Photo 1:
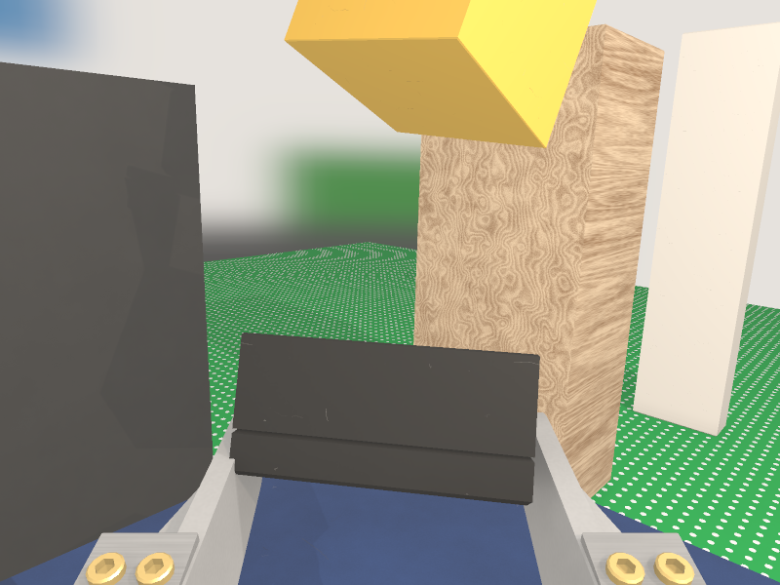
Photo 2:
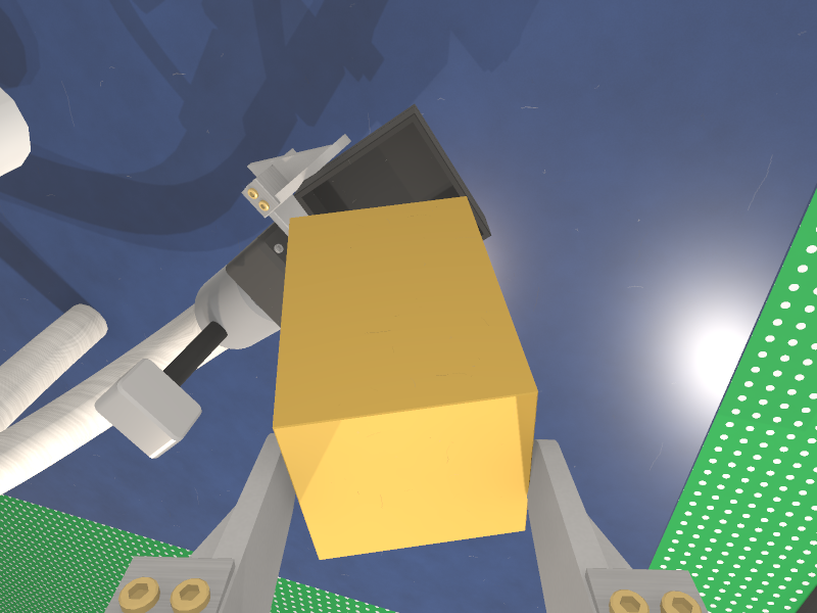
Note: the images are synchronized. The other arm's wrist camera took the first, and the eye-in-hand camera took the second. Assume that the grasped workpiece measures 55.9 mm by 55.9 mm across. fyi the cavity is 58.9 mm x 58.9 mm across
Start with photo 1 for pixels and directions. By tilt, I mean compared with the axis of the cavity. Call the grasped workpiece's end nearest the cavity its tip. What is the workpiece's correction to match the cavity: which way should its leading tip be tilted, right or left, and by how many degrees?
Right, 15 degrees

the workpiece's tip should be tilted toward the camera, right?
yes

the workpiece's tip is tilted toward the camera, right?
no
